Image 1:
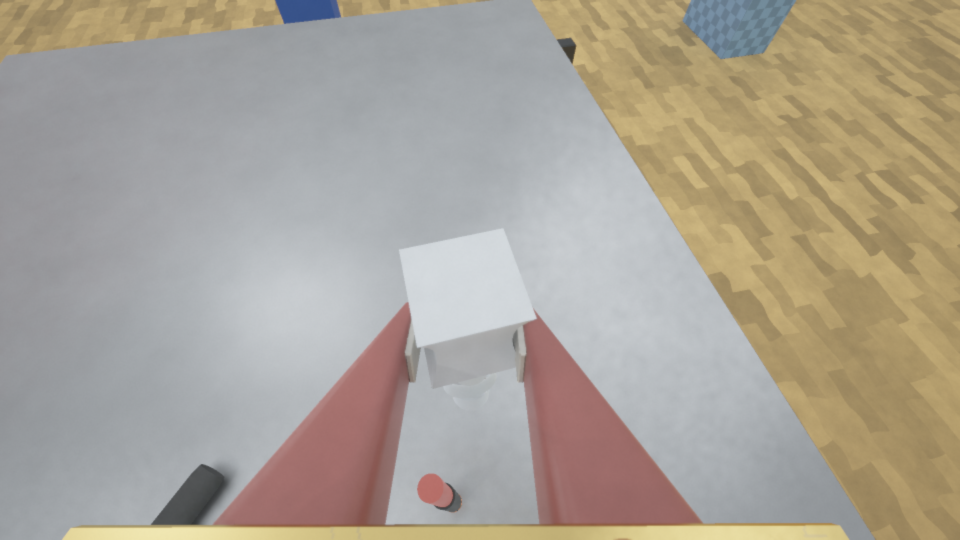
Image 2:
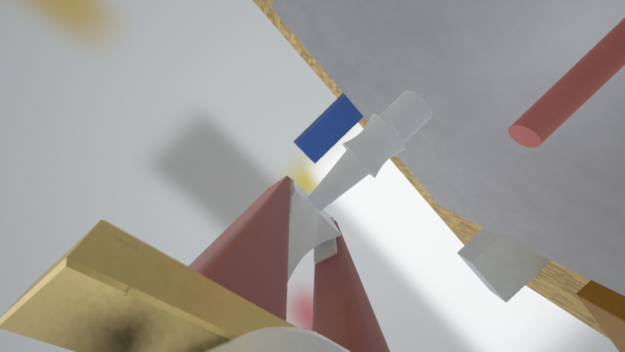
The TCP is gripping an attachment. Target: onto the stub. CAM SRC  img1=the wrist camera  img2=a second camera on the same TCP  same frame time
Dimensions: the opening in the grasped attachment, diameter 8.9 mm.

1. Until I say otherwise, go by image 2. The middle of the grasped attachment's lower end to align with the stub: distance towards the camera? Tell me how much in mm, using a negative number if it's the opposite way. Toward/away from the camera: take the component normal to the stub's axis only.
13.4
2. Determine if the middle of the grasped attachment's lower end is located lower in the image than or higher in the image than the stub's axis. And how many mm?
27.9 mm higher
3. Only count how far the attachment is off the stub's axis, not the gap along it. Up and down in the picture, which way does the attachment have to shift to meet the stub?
Down
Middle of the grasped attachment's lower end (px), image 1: (470, 391)
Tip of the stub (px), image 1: (430, 488)
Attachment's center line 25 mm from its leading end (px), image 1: (469, 368)
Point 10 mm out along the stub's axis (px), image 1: (426, 485)
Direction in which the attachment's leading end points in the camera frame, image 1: [-0.01, 0.53, 0.85]
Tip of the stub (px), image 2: (523, 136)
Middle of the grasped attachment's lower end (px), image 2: (417, 104)
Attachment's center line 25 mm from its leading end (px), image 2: (364, 155)
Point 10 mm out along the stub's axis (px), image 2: (495, 162)
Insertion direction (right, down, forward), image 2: [0.72, -0.70, -0.02]
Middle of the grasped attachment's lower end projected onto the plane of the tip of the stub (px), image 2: (428, 93)
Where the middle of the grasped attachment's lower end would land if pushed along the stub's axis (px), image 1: (470, 395)
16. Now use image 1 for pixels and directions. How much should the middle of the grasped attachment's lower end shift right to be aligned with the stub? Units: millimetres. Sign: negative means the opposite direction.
-12.3
